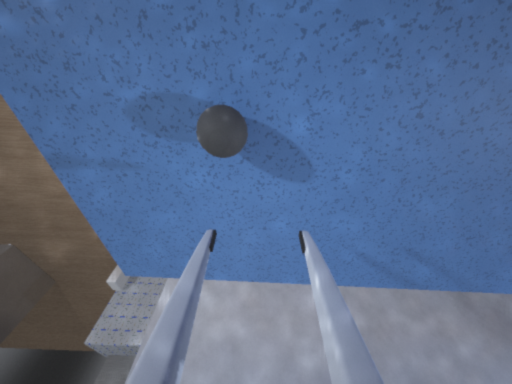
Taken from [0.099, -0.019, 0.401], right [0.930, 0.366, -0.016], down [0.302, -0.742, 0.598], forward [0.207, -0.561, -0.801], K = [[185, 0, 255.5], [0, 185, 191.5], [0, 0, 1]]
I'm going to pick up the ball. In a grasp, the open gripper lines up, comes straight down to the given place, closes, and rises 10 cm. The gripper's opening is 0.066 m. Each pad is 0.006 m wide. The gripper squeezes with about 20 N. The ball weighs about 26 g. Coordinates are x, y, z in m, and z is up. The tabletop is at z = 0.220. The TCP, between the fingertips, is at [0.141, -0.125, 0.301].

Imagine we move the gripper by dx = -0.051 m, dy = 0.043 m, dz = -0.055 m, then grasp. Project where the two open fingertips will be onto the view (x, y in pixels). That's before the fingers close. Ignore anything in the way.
[182, 135] and [259, 136]

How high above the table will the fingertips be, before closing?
0.026 m

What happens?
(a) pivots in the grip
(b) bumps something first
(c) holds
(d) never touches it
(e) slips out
c

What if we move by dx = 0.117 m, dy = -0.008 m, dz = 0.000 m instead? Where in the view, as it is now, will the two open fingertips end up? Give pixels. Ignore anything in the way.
[333, 267] and [402, 268]

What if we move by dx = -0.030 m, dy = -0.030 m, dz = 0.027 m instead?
[161, 273] and [249, 275]
